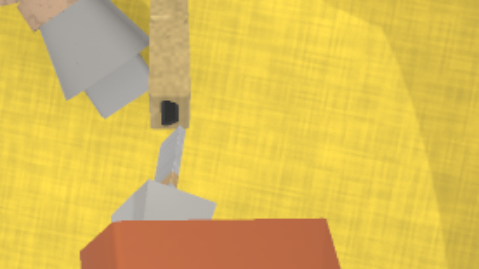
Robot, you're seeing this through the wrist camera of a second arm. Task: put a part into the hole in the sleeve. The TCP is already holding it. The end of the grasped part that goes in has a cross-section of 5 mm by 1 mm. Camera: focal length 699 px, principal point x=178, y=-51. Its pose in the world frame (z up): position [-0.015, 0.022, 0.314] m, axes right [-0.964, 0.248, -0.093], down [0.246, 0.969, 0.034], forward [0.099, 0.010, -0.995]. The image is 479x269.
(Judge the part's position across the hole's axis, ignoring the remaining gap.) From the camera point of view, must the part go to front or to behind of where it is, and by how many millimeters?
To behind, 2 mm
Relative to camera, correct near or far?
Far
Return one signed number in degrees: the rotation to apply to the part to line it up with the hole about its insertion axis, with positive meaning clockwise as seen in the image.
-23.8
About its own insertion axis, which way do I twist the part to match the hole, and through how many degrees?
Counterclockwise, through 23.8 degrees.
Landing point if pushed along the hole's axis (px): x=174, y=105
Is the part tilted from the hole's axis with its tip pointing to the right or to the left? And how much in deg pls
Right, 9.2 deg
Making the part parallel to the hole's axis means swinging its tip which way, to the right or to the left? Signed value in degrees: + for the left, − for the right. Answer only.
9.2
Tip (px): x=174, y=136
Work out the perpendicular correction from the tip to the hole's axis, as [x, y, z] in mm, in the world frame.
[0.8, 1.0, -1.2]
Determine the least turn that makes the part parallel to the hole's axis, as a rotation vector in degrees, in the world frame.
[-7, -5, 6]
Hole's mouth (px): x=169, y=113
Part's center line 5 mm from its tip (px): x=166, y=181
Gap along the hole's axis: 3 mm
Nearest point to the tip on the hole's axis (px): x=169, y=143
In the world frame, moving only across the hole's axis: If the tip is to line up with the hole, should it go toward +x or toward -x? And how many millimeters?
+x, 1 mm
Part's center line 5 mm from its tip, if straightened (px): x=174, y=184
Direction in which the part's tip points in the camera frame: [0.15, -0.70, 0.69]
